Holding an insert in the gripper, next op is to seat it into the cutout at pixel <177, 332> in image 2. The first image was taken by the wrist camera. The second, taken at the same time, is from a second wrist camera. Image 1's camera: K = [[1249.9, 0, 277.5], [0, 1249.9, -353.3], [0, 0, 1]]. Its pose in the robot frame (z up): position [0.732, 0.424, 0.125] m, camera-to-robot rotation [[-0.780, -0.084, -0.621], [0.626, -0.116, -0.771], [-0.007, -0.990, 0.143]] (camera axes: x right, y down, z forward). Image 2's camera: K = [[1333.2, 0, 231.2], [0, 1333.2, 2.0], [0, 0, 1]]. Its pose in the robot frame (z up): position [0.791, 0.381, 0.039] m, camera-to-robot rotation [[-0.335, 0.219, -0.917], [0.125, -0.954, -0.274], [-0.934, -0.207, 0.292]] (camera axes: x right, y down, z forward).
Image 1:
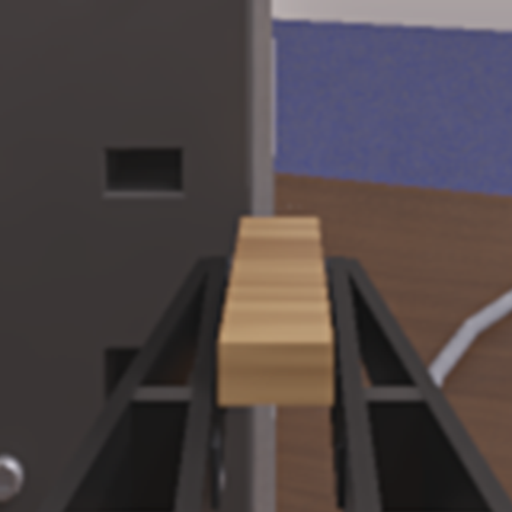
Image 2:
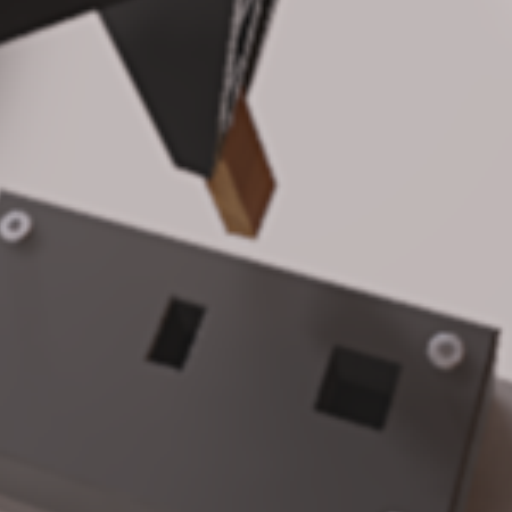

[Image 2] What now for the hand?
Tilt the insert's back end 5° right and 3° towards the camera, pivoting on its tip. Move the insert 1.3 cm left and 1.0 cm towards the camera. Then slide it straight in.
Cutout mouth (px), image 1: (143, 171)
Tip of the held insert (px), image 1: (279, 237)
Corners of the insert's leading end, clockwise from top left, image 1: (242, 216), (317, 217), (317, 257), (242, 257)
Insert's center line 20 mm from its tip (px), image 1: (278, 281)
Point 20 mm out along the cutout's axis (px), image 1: (122, 225)
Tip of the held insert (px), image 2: (252, 209)
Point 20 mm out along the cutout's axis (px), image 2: (152, 261)
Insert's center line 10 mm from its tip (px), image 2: (236, 168)
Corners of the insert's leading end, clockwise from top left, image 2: (248, 178), (278, 185), (256, 241), (226, 234)
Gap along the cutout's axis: 0.7 cm
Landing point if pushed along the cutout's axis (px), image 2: (257, 235)
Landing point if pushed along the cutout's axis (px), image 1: (279, 217)
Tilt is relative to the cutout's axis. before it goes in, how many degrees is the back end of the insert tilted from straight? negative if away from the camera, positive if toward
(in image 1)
+6°
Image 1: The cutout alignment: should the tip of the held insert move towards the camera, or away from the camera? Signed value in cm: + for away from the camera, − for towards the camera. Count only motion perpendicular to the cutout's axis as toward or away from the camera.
-0.2
